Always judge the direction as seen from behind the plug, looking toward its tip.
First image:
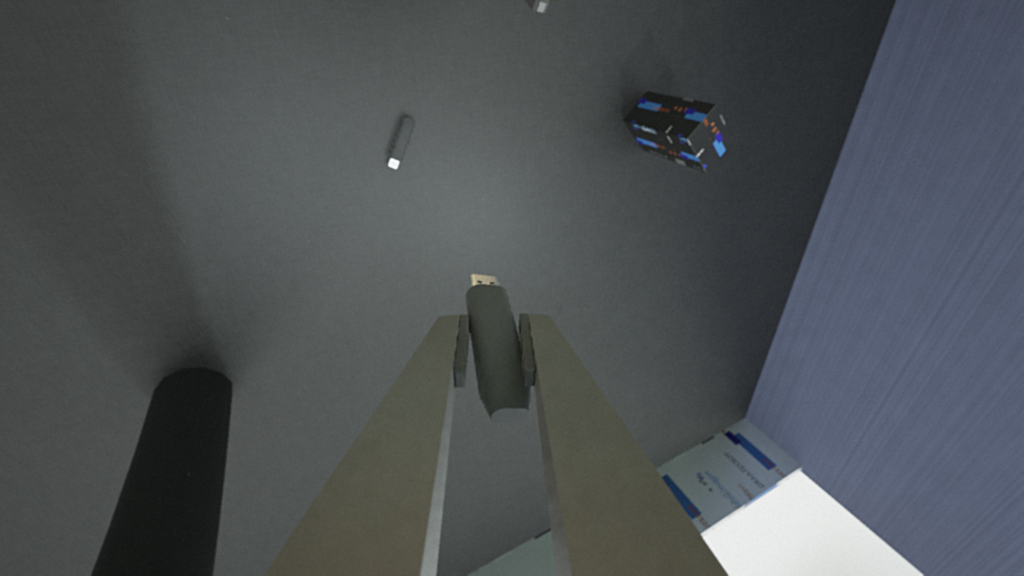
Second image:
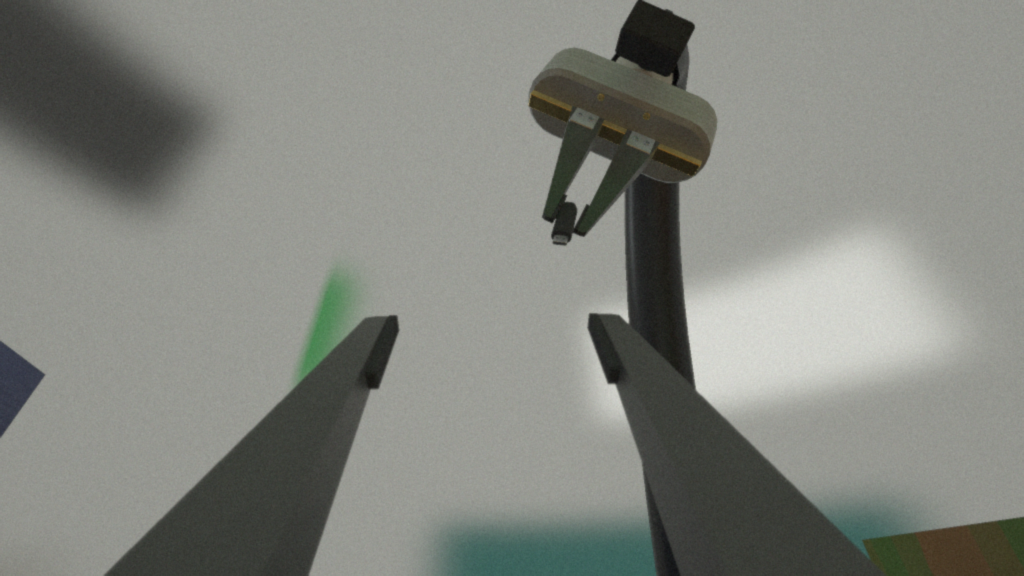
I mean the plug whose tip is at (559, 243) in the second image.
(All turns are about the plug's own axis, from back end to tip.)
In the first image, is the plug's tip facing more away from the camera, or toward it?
Away
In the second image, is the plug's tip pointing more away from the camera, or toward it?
Toward
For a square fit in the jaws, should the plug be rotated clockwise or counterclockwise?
Counterclockwise
